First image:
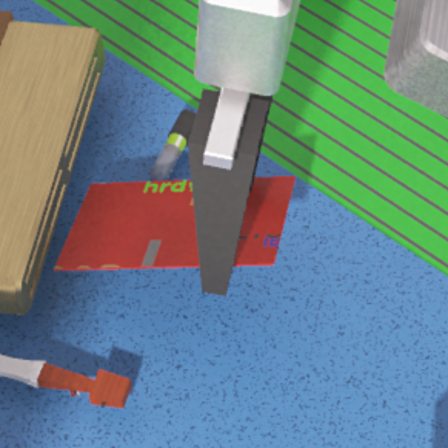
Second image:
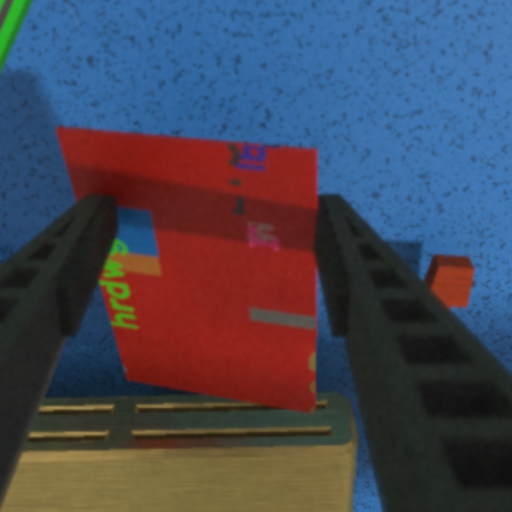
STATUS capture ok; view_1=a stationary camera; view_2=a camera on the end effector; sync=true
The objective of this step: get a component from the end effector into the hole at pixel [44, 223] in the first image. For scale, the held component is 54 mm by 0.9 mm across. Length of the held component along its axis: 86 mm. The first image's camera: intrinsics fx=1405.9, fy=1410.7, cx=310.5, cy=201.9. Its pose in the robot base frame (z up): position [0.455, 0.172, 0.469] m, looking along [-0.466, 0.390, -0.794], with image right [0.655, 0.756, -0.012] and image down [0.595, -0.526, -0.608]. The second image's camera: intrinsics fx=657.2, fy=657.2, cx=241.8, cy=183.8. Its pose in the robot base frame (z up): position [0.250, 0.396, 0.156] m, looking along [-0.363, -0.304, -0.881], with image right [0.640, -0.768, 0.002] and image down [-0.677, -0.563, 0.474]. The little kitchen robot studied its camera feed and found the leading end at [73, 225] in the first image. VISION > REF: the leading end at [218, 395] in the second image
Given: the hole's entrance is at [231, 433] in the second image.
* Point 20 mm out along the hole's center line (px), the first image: [94, 228]
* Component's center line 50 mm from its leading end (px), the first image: [194, 221]
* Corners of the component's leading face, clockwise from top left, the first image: [89, 185], [90, 187], [55, 268], [54, 266]
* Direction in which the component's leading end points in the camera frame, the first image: [-0.98, 0.03, 0.20]
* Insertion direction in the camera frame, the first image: [-0.99, -0.10, 0.09]
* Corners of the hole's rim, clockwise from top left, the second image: [135, 432], [327, 428], [327, 433], [134, 437]
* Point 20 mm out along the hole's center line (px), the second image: [228, 380]
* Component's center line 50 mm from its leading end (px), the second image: [199, 267]
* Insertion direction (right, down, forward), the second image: [0.03, 0.88, 0.47]
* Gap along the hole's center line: 10 mm
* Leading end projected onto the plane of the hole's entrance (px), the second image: [220, 421]
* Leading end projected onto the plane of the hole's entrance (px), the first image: [47, 222]
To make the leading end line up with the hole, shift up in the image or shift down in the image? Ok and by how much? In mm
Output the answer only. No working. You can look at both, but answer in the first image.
0 mm
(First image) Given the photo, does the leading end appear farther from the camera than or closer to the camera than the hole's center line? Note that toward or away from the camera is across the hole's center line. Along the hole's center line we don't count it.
Farther
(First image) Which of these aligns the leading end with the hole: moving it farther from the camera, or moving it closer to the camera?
Closer
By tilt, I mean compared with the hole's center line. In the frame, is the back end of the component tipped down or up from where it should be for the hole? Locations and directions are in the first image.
up
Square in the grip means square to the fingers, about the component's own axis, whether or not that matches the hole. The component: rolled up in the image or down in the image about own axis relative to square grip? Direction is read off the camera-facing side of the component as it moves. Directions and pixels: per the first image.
Up
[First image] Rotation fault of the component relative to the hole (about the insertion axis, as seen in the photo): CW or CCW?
CW
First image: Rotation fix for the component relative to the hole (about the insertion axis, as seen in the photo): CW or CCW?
CCW
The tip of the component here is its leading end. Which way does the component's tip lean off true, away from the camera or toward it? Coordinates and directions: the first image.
Away
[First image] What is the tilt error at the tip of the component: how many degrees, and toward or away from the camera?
7° away from the camera
